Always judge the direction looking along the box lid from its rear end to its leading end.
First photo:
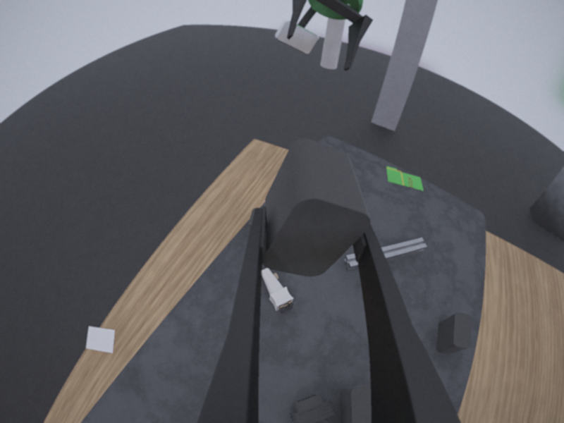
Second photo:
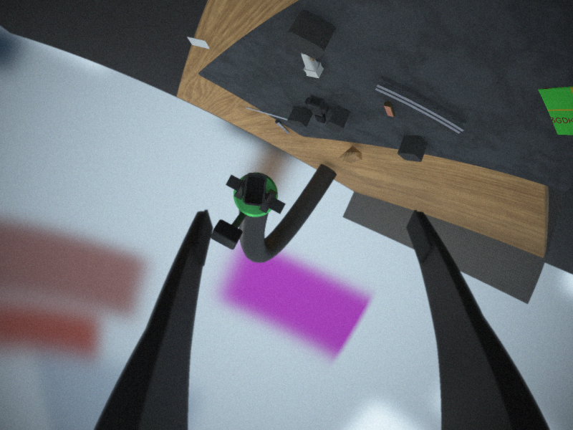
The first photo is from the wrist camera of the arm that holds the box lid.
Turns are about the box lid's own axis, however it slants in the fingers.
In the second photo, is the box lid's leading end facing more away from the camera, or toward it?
toward

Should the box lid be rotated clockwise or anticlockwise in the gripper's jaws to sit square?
anticlockwise

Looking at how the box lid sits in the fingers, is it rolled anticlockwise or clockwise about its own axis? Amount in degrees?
clockwise, 22 degrees
